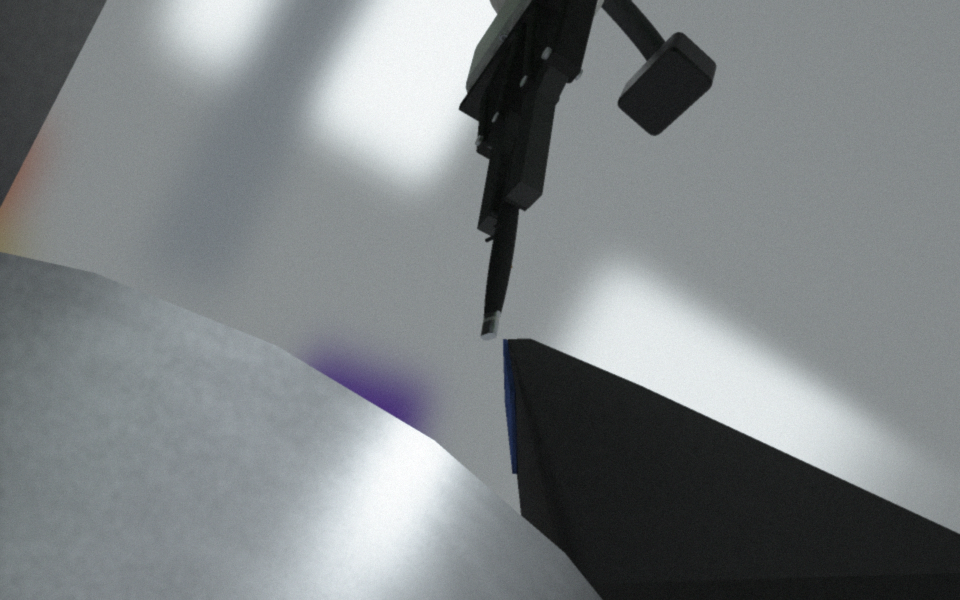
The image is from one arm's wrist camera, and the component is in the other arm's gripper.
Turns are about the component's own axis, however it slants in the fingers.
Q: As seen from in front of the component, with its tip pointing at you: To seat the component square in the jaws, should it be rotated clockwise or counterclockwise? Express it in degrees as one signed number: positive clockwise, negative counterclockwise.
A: -18
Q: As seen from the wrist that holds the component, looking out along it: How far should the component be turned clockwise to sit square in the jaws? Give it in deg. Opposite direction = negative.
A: 18
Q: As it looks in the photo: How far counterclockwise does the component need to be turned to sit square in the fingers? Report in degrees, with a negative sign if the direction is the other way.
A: 18
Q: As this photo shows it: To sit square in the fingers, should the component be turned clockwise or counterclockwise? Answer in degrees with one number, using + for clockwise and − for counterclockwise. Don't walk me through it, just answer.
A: -18
